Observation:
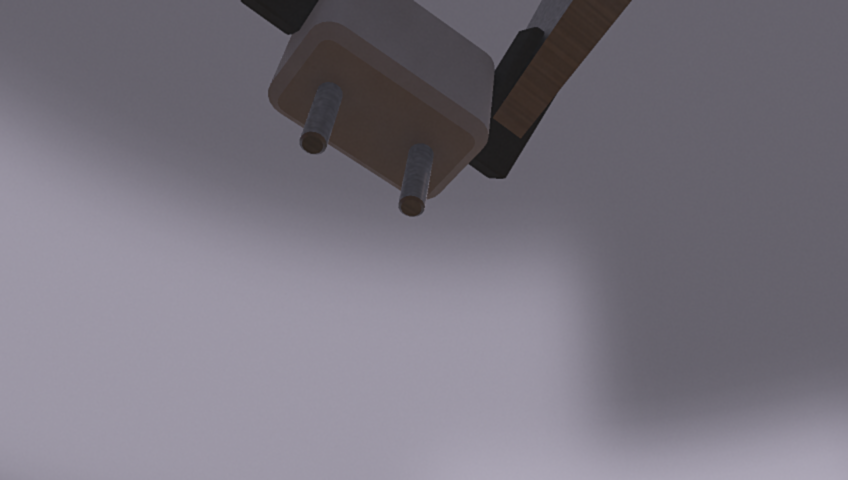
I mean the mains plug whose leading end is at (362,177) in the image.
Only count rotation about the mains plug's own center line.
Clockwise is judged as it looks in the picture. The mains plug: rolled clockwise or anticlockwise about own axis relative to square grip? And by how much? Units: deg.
2° anticlockwise
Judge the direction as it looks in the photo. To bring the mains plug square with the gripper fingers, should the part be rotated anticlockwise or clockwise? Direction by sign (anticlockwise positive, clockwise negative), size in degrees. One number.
-2
